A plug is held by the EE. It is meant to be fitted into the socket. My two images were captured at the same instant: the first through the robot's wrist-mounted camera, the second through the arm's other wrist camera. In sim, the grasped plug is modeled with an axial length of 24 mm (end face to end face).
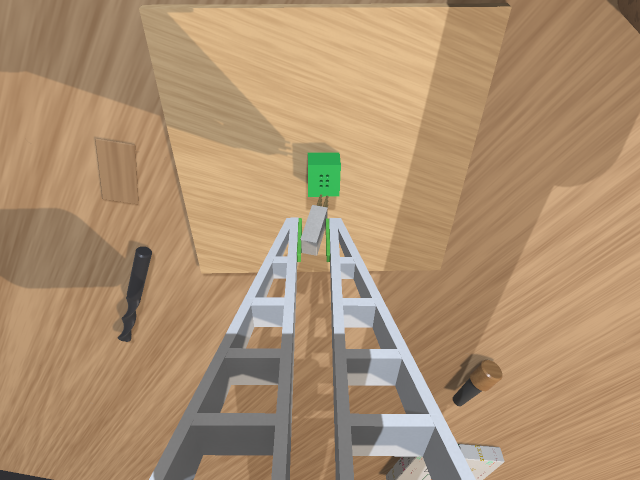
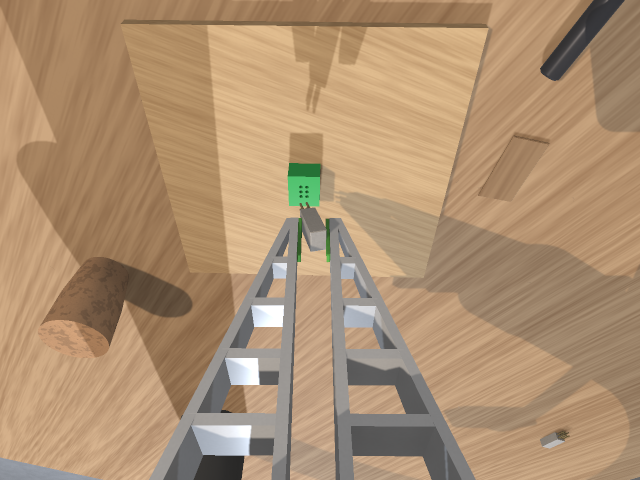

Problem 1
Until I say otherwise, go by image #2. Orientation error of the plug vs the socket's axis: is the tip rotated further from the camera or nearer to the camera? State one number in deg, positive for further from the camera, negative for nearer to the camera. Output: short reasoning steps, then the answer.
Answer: Tip at [303, 209]
20 mm back along its center line: [315, 235]
If it were straight, that would be at [301, 243]
The difference has a component of 7.6 px nearer to the camera
At about 1.93 px/mm, that's 7.6 / 1.93 = 3.9 mm
Its rear end leans asin(3.9 / 20) = 11° that way, so its tip points further from the camera
=> 11
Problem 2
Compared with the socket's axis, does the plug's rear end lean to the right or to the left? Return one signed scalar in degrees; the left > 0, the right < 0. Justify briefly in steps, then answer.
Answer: Tip at [303, 209]
20 mm back along its center line: [315, 235]
If it were straight, that would be at [301, 243]
The difference has a component of 13.7 px to the right
At about 2.69 px/mm, that's 13.7 / 2.69 = 5.1 mm
Its rear end leans asin(5.1 / 20) = 15° that way, so its tip points to the left
=> -15
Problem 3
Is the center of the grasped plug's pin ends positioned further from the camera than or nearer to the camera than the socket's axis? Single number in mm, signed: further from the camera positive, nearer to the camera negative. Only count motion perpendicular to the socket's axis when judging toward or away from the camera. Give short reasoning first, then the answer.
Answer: Image #2: tip at [303, 209], socket at [304, 191]
Image #1: tip at [324, 200], socket at [324, 181]
Let g be the gap along the axis, d the offset away from image #2's camera, and s the offset to the right in image #2
s ≈ 0.4 mm
In image #2 it looks 6.9 mm out along the axis: 0.62 g + 0.78 d = 6.9
In image #1 it looks 7.4 mm out along the axis: 0.57 g - 0.81 d - 0.11 s = 7.4
Solving: g = 12.0 mm, d = -0.7 mm
=> -0.7
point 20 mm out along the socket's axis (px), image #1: [326, 211]
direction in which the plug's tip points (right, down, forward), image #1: [0.25, -0.77, 0.58]
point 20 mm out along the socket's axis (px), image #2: [301, 223]
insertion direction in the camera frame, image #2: [0.03, -0.70, 0.72]
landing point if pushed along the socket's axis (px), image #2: [304, 190]
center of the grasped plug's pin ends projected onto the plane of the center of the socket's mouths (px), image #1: [323, 182]
